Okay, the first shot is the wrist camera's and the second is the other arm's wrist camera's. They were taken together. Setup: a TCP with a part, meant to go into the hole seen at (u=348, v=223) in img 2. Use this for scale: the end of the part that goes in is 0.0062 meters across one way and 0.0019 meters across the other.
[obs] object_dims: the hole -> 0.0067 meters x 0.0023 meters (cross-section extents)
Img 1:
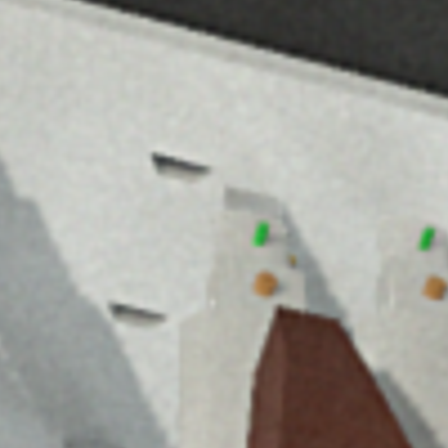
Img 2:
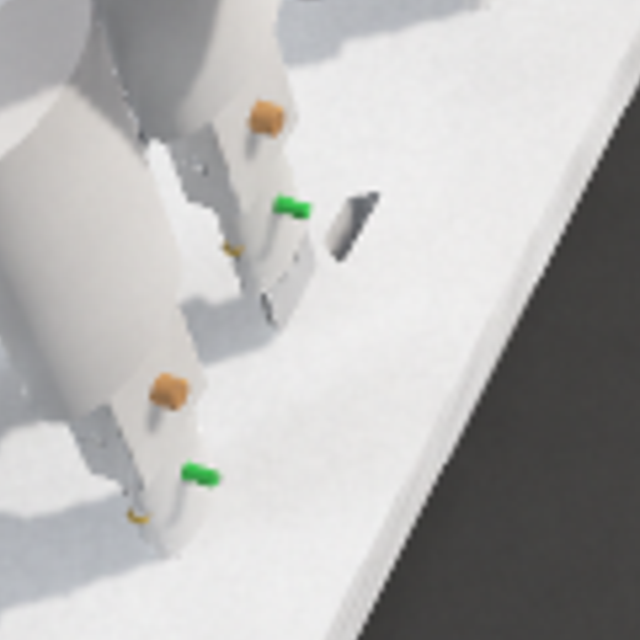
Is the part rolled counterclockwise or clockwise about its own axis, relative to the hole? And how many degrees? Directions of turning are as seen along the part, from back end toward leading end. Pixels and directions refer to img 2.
Counterclockwise, 1°

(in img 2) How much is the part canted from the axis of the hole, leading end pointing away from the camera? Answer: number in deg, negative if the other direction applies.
2

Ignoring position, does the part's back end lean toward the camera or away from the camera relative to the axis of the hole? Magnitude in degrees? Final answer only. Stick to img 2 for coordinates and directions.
Toward, 2°

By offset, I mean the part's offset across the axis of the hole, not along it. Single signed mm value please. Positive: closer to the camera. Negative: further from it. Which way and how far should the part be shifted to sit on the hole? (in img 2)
-6
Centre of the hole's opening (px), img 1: [179, 169]
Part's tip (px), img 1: [250, 199]
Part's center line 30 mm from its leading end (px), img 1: [259, 353]
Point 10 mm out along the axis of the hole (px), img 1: [174, 215]
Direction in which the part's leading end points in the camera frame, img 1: [0.03, -0.49, 0.87]
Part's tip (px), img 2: [288, 297]
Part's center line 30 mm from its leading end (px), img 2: [202, 35]
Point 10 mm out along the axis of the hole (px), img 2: [326, 138]
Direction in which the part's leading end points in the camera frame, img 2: [0.07, 0.57, 0.82]
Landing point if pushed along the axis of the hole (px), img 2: [290, 305]
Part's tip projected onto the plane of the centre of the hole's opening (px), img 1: [250, 195]
